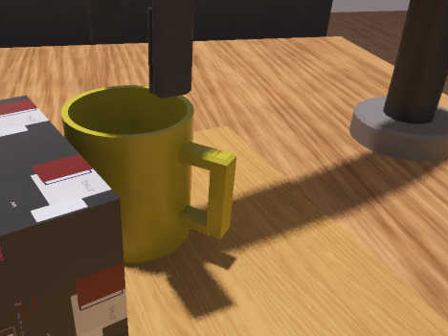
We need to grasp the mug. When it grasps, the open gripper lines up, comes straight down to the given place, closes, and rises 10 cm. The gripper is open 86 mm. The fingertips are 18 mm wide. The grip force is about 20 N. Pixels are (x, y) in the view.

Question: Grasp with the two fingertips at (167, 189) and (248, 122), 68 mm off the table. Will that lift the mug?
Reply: No
